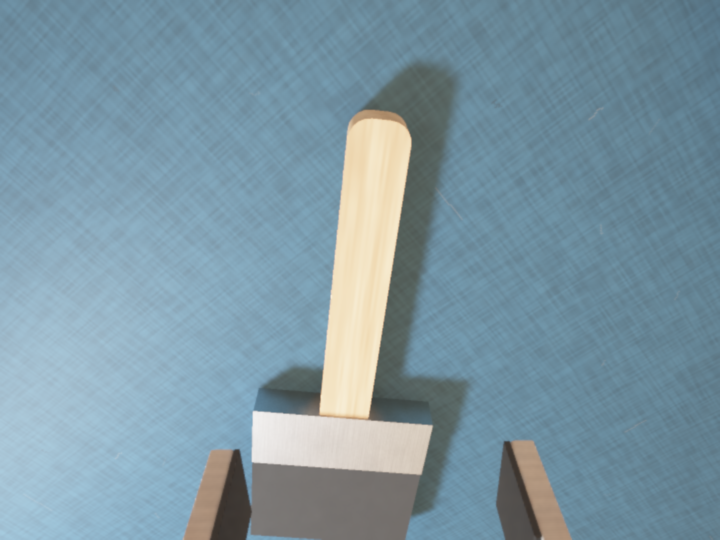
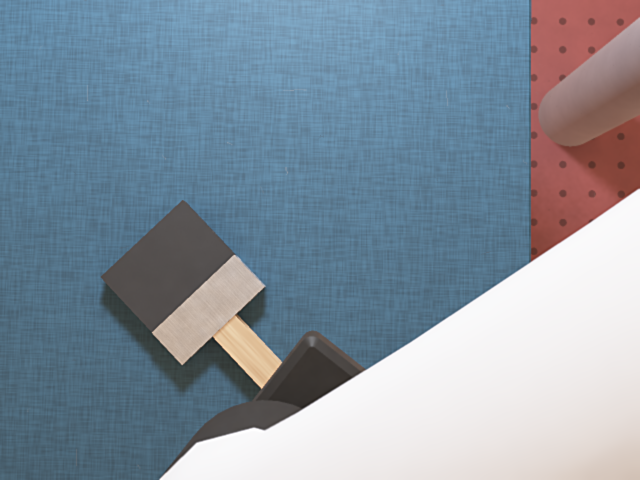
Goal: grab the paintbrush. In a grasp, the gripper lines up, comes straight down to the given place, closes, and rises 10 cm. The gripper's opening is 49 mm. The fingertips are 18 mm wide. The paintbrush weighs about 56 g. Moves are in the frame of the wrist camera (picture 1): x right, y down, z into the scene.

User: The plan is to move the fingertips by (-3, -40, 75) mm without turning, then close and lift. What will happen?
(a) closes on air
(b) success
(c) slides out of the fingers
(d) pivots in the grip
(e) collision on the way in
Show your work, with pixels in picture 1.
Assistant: Open fingertips: (283, 273) and (430, 268)
Their height above the table: 4 mm
Way in: clear.
The fingers overlap it by 8 mm from their tips.
Width at the pads: 19 mm
Once gripped, the pads press on it head-on.
Weight: about 56 g
Center of mass: (342, 416), 63 mm horizontally from the middle of where it's gripped
The pads can hold that.
Answer: b

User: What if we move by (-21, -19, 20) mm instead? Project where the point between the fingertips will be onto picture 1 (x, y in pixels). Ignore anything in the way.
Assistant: (278, 362)

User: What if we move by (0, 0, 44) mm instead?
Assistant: (368, 415)
